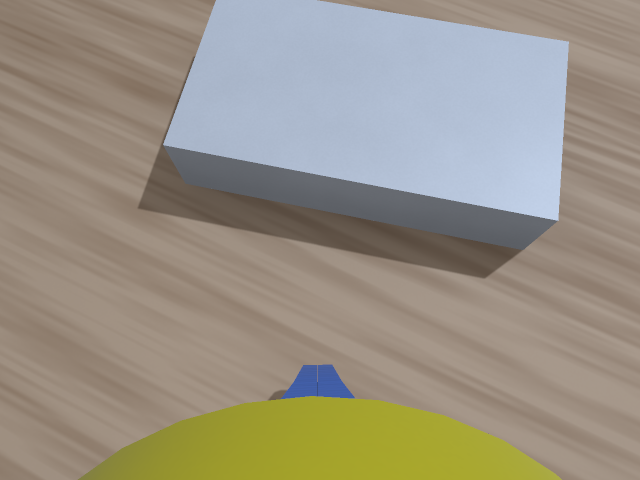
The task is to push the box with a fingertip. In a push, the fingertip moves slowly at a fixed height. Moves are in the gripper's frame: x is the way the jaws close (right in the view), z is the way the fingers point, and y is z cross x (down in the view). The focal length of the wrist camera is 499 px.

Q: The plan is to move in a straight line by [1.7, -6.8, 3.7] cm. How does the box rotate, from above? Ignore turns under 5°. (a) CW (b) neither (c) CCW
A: b
